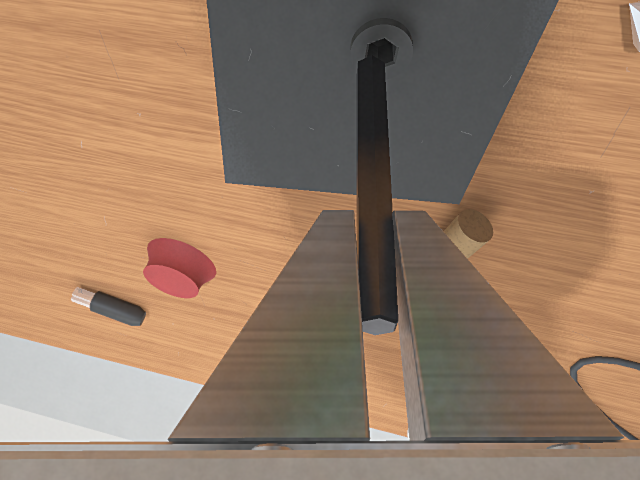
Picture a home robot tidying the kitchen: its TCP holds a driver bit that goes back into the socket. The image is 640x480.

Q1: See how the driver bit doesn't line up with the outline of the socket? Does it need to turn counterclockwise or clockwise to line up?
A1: clockwise

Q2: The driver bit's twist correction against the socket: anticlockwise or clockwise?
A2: The twist correction is clockwise.

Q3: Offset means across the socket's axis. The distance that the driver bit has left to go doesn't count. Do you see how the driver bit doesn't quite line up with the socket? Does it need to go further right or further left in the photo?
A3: It needs to go further right.

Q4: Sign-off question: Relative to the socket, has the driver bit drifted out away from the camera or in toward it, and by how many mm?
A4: Out away from the camera, 1.4 mm

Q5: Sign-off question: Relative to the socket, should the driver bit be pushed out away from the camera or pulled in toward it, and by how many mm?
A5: In toward the camera, 1.4 mm
